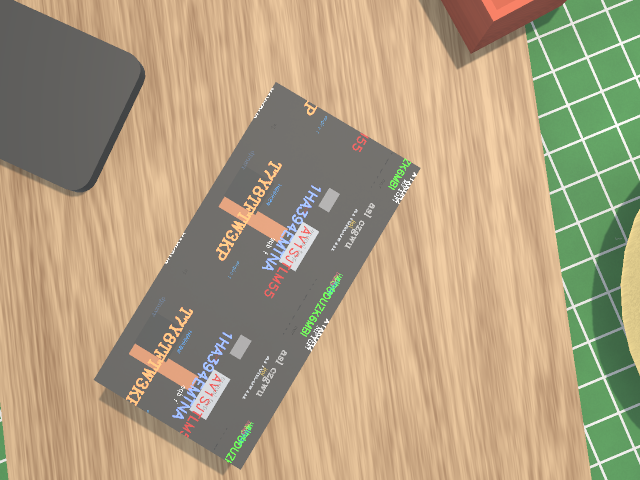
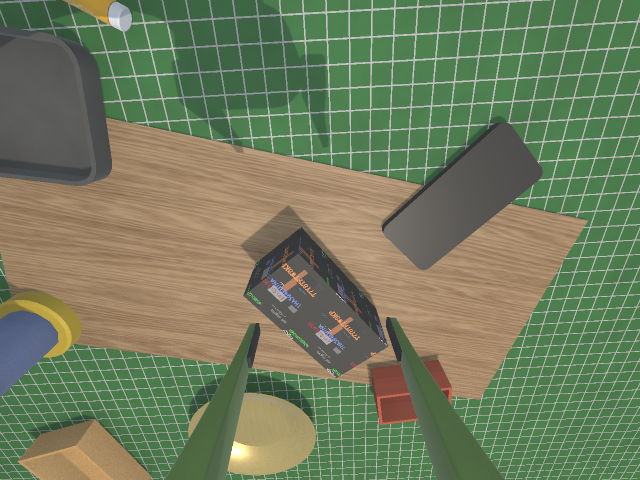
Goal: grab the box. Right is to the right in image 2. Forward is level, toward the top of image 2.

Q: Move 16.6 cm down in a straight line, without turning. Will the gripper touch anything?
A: No
